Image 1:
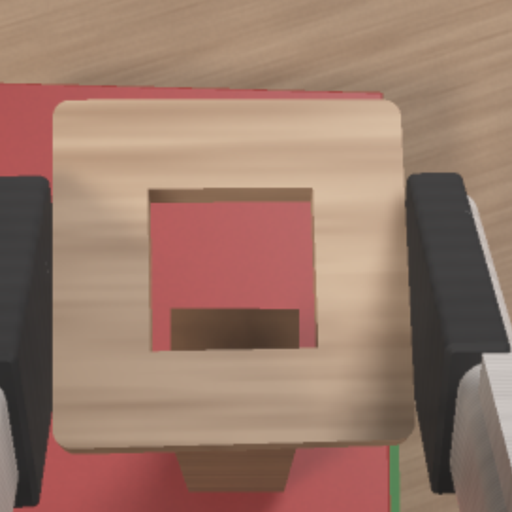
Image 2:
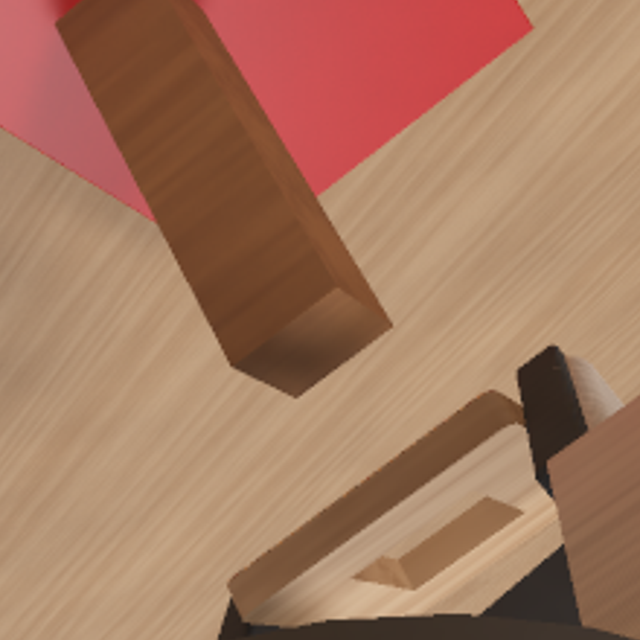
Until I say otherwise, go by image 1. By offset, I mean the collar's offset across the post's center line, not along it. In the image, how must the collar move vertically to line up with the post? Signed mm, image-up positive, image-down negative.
-5 mm
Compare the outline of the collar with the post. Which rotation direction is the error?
Counterclockwise
